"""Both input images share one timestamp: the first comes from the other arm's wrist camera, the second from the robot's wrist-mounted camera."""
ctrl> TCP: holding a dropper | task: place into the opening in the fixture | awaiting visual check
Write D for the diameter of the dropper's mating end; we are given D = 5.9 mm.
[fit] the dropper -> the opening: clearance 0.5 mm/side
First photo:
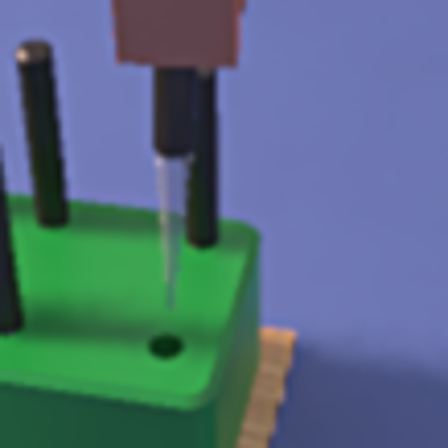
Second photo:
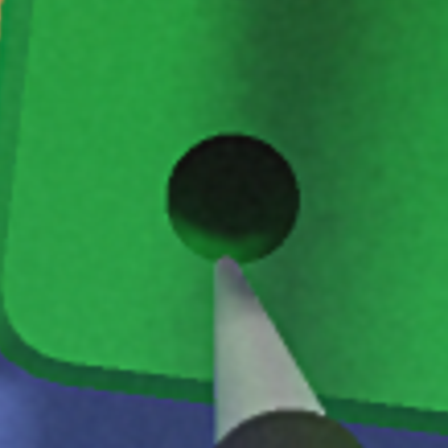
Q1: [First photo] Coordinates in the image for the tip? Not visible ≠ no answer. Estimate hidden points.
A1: (170, 307)

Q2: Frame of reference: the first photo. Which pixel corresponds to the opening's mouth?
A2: (166, 346)

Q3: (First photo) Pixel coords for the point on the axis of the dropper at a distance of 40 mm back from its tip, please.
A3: (174, 117)

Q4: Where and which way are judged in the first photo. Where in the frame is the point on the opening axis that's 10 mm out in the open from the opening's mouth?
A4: (164, 308)

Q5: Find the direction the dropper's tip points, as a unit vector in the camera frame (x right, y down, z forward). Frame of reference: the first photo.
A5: [-0.01, 0.69, 0.72]

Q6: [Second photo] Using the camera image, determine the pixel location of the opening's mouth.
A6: (232, 199)

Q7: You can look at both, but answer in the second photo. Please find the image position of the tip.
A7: (226, 268)

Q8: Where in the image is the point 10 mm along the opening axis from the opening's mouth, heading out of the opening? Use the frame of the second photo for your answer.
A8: (225, 244)

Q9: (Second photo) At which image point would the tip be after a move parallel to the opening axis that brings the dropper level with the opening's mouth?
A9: (233, 222)

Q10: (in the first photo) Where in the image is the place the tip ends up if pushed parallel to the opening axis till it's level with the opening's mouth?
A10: (172, 347)

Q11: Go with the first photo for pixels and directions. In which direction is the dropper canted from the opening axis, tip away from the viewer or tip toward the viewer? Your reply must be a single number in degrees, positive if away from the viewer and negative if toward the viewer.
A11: -6

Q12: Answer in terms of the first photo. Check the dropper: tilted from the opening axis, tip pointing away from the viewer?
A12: no
